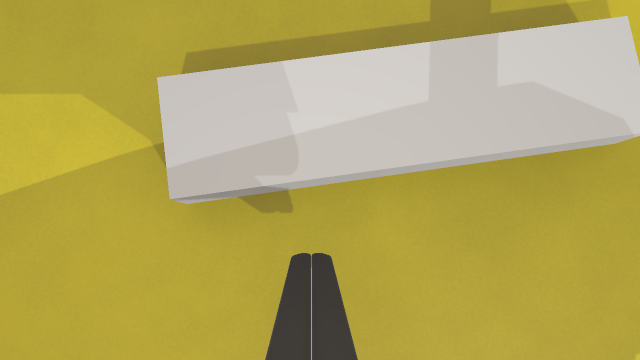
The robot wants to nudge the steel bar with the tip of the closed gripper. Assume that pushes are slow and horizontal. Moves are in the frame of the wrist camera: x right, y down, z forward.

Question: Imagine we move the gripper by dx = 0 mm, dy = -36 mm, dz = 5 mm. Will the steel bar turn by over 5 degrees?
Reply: Yes
